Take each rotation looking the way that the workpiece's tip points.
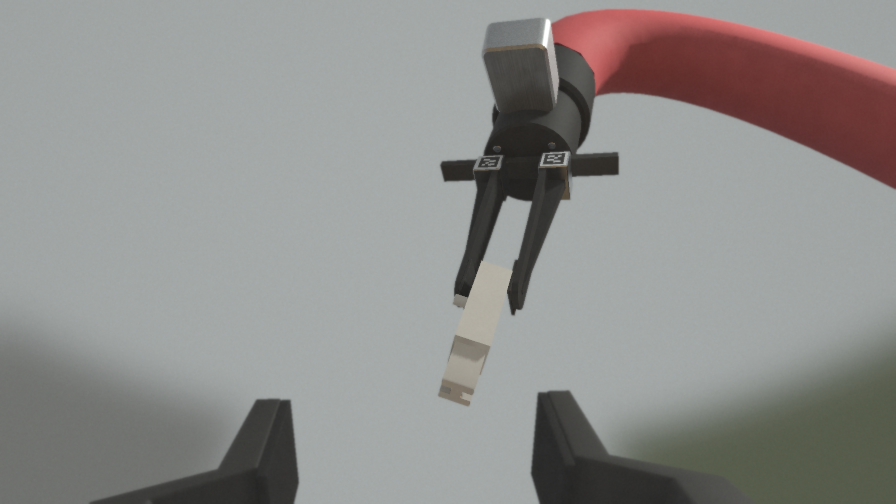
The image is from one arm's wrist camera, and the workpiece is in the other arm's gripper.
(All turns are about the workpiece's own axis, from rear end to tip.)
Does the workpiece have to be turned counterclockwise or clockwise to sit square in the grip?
clockwise
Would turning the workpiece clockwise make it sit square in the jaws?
yes
